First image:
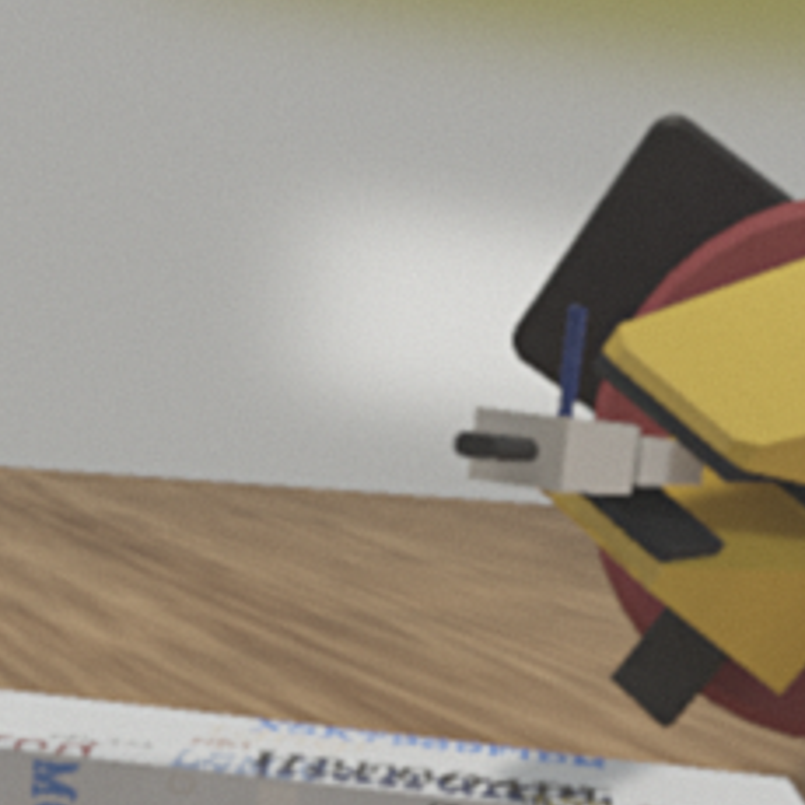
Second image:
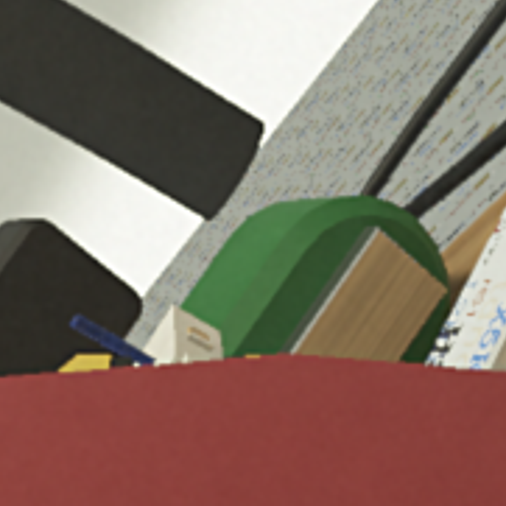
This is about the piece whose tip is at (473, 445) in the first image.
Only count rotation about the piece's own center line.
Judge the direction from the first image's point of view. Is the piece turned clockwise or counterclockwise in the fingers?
counterclockwise
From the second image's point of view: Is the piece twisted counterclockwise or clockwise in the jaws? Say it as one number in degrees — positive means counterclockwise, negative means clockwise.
-31
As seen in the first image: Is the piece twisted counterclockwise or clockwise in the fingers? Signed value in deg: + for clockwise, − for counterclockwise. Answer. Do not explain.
-31
